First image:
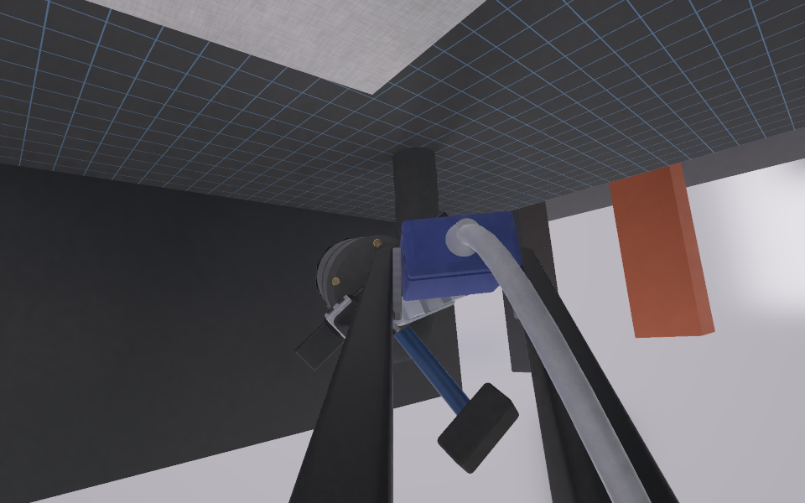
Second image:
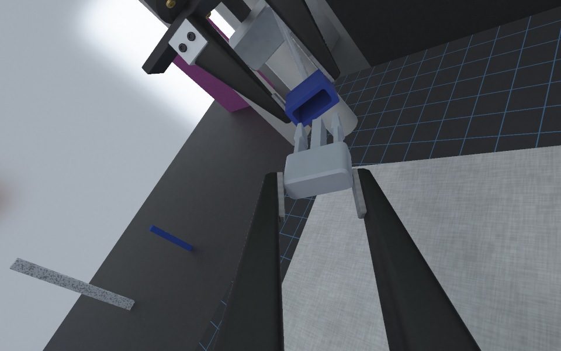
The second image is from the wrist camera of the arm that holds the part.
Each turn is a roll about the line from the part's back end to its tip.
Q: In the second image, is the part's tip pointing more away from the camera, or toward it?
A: Away

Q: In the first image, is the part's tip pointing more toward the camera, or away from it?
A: Toward

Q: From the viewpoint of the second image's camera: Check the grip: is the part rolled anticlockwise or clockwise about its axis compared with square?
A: Anticlockwise
